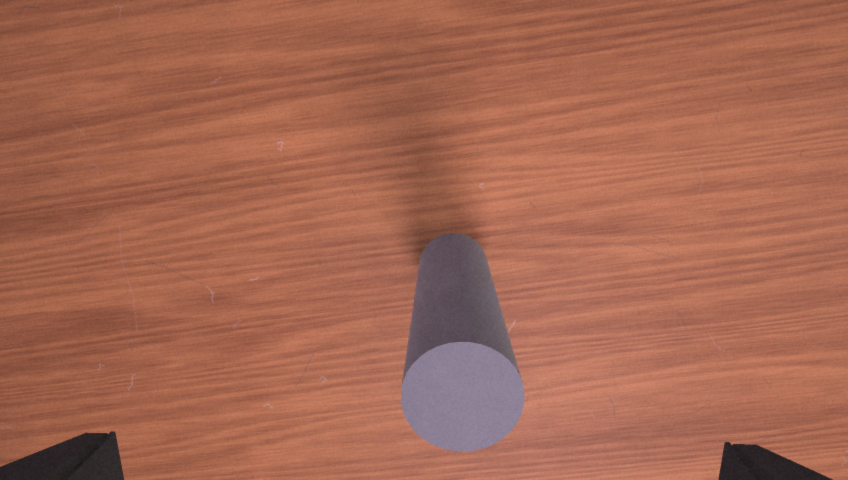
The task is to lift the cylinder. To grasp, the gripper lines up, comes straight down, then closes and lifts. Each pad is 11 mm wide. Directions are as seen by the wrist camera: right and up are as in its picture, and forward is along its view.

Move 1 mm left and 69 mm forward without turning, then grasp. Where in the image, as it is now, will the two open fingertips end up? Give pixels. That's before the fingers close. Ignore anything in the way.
(255, 360) and (581, 364)

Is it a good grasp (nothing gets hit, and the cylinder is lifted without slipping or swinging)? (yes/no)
no
